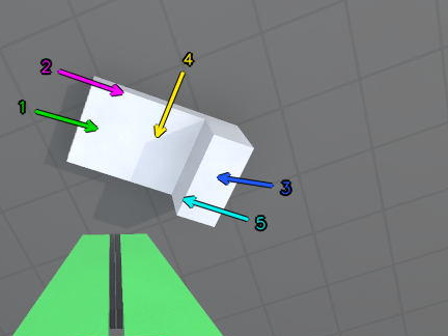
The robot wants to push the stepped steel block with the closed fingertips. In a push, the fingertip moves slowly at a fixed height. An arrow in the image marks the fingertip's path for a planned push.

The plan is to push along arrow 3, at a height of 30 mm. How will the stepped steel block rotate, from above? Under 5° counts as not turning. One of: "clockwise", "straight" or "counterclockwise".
straight
